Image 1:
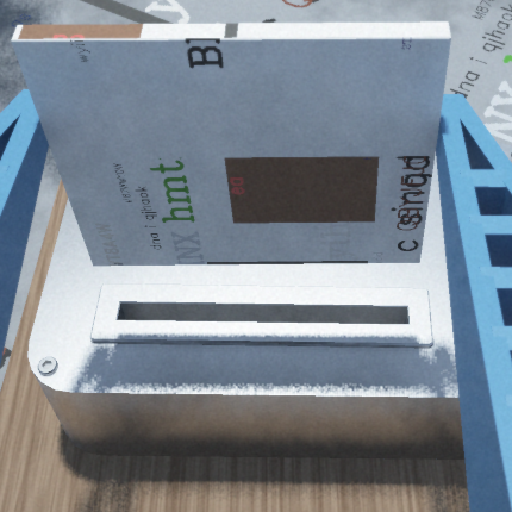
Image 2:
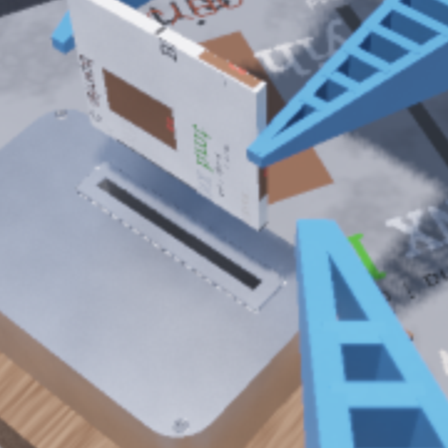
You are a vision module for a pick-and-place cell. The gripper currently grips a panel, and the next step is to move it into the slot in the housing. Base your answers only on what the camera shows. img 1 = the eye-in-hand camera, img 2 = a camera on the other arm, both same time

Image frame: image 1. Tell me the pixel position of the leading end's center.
(257, 257)
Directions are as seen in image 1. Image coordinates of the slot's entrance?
(263, 312)
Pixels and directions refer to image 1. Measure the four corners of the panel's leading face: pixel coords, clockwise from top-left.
(96, 251), (418, 248), (419, 263), (93, 266)
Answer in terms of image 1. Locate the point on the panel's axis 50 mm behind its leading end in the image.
(235, 60)
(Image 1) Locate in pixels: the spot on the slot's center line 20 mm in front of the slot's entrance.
(260, 261)
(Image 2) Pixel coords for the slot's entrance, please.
(176, 230)
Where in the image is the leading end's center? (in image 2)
(176, 171)
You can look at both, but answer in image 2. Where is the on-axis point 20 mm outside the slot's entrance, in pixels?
(171, 188)
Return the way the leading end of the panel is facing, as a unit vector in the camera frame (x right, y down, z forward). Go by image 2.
[0.03, 0.52, 0.85]
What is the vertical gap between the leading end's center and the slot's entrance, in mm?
25 mm
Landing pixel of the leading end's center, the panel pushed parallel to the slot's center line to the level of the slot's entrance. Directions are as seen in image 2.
(182, 226)
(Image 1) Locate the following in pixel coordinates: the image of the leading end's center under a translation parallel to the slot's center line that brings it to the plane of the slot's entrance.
(262, 322)
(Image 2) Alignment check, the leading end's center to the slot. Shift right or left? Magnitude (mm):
Left, 2 mm
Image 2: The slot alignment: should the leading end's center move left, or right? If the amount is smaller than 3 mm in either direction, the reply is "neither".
neither
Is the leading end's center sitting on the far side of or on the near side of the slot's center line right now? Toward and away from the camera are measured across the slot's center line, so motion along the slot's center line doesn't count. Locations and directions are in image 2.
Far side
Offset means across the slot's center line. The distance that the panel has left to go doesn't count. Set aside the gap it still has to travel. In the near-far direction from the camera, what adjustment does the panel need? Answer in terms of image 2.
Move it nearer the camera.
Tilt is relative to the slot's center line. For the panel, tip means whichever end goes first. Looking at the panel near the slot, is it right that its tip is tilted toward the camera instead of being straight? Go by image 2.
No
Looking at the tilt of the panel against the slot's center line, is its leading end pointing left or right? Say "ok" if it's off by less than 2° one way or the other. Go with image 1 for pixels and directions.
ok
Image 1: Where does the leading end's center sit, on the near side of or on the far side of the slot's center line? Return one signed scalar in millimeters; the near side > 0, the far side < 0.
2
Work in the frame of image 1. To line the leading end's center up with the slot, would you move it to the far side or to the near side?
Far side
